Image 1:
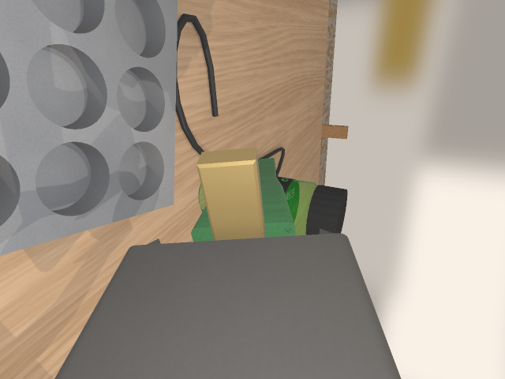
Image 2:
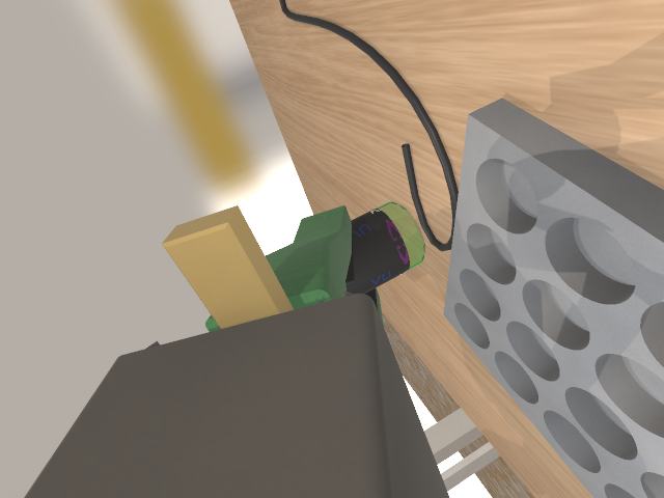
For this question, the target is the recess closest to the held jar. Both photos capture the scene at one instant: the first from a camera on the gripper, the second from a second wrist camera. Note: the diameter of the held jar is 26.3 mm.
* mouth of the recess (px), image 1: (143, 171)
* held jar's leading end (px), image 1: (211, 191)
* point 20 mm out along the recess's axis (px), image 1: (171, 176)
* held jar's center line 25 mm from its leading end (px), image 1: (254, 199)
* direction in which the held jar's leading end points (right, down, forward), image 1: [-0.90, -0.17, 0.40]
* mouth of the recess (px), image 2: (504, 197)
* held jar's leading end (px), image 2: (408, 230)
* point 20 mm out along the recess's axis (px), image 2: (463, 218)
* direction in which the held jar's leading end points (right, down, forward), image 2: [0.88, -0.44, 0.18]
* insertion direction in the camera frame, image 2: [0.88, -0.45, 0.16]
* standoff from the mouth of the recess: 43.5 mm
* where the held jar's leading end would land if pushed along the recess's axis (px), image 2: (499, 182)
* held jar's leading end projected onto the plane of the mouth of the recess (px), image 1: (148, 179)
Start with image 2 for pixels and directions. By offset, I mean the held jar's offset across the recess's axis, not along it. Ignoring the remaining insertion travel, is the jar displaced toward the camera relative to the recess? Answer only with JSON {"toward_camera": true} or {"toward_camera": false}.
{"toward_camera": true}
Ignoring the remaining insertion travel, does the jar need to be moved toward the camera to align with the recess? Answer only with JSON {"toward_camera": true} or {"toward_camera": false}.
{"toward_camera": false}
